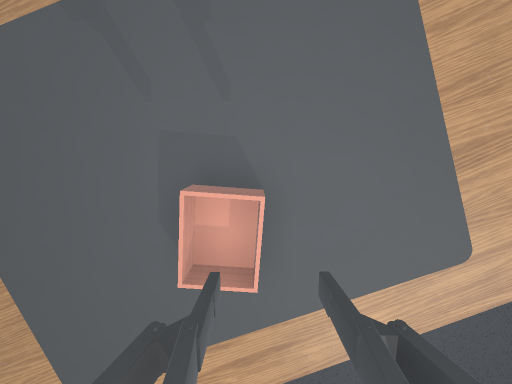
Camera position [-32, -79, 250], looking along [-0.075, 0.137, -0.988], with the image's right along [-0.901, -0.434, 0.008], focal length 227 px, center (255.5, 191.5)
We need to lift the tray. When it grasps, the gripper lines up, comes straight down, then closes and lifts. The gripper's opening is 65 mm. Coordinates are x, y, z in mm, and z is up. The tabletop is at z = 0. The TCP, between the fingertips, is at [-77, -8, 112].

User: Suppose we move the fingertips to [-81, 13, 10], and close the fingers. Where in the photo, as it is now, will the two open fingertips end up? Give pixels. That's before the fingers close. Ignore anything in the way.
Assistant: [229, 250] and [287, 250]

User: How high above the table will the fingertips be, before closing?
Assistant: 10 mm

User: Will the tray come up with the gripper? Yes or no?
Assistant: Yes
